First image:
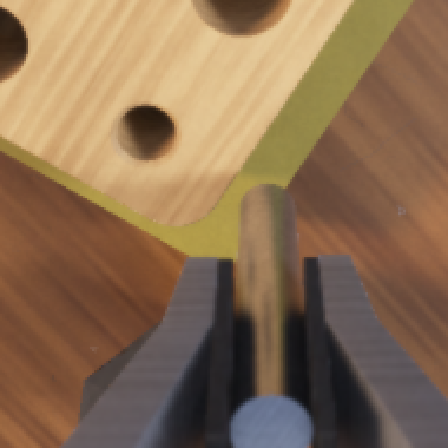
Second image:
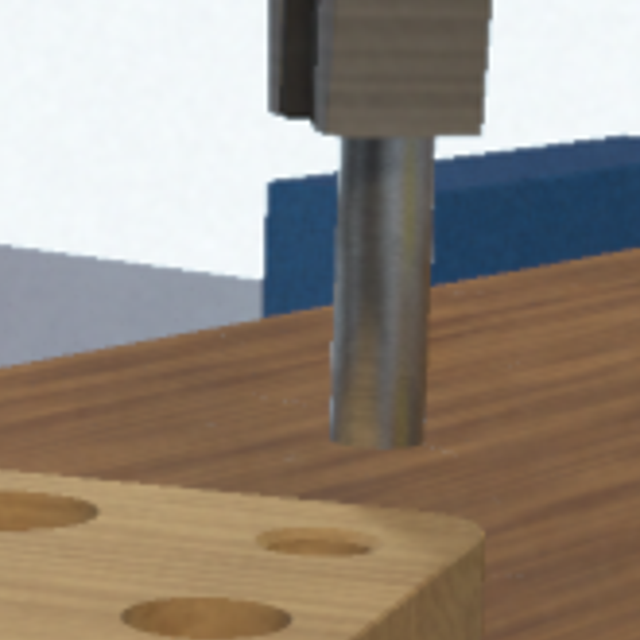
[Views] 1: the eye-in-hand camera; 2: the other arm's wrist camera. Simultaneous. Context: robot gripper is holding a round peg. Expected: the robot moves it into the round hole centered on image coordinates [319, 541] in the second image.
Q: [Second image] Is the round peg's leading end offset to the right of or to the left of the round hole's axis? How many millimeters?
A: Right, 5 mm
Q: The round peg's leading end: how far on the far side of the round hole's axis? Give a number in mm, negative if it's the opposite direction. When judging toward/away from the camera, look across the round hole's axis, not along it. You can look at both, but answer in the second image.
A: 23
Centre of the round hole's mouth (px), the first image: (145, 135)
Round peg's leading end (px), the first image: (267, 209)
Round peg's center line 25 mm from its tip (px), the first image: (268, 290)
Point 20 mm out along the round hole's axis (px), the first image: (131, 187)
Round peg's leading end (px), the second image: (377, 439)
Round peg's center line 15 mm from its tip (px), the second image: (382, 292)
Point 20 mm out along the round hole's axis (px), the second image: (326, 330)
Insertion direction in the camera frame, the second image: [-0.03, 1.00, 0.07]
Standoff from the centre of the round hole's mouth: 5 mm
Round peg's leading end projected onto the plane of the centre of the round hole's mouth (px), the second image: (375, 491)
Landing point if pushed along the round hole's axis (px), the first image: (267, 195)
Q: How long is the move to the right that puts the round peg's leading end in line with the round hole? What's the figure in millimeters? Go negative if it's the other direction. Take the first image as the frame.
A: -22
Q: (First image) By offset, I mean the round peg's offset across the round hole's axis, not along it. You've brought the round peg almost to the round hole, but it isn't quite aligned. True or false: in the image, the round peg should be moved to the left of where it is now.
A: True
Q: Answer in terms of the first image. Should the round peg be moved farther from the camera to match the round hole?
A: No
